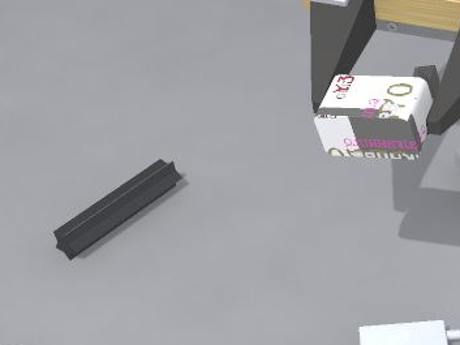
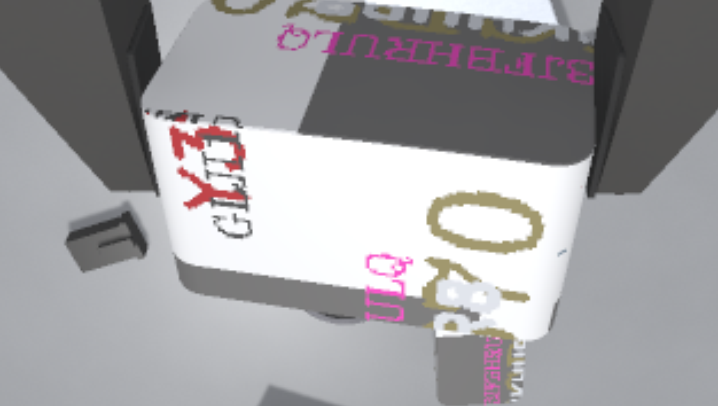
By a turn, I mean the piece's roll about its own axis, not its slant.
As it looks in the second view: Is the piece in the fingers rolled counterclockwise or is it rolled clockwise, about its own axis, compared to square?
Clockwise
